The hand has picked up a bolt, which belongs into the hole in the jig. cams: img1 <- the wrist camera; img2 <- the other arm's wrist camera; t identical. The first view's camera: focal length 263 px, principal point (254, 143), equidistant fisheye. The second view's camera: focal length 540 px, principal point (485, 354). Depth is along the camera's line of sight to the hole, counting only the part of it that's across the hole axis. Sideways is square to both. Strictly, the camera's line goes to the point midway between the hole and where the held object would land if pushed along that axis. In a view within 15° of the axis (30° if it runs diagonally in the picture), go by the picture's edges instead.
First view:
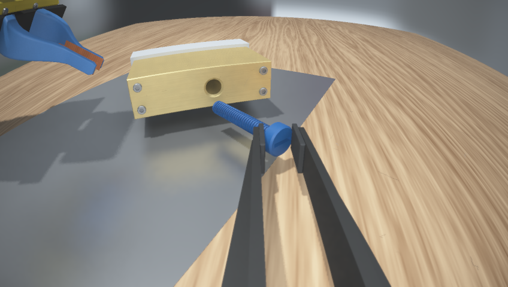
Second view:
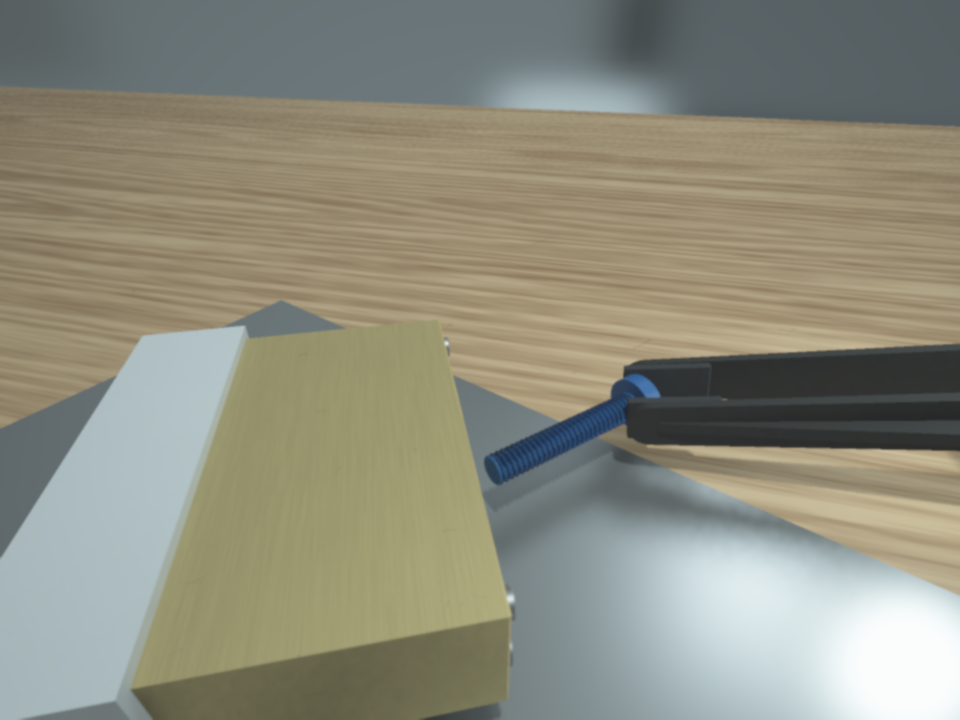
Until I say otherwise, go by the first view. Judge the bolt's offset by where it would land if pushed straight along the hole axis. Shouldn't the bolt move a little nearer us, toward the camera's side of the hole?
Yes
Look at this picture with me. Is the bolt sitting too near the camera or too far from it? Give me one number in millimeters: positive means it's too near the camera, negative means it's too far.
-8.7 mm
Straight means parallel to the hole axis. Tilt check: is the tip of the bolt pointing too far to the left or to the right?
left
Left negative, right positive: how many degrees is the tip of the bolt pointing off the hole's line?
-19.5°
